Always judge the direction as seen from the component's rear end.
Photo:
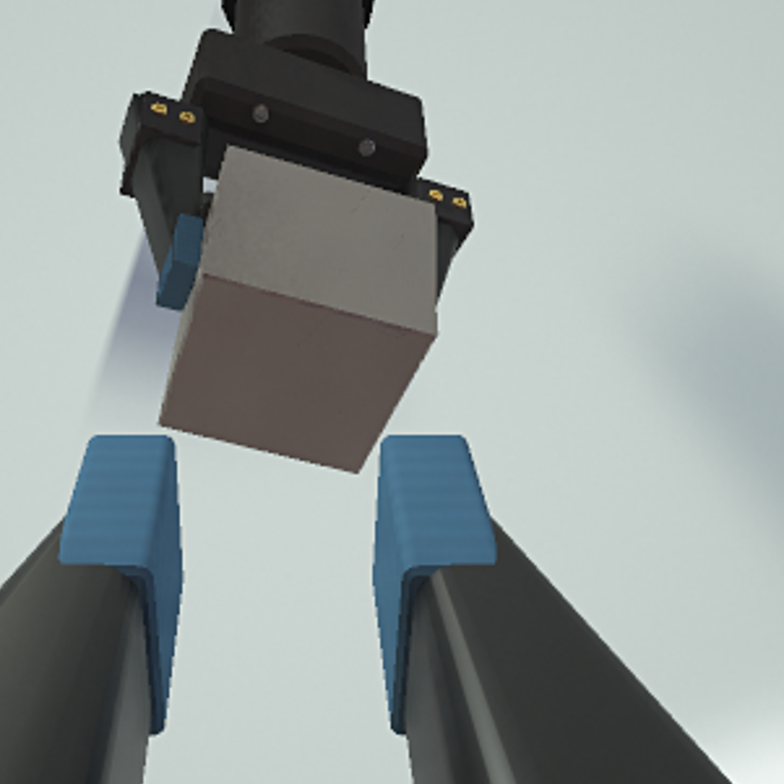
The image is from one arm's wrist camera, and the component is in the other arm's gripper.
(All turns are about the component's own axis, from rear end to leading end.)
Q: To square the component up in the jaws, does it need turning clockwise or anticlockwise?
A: anticlockwise
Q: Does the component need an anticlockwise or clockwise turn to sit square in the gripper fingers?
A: anticlockwise
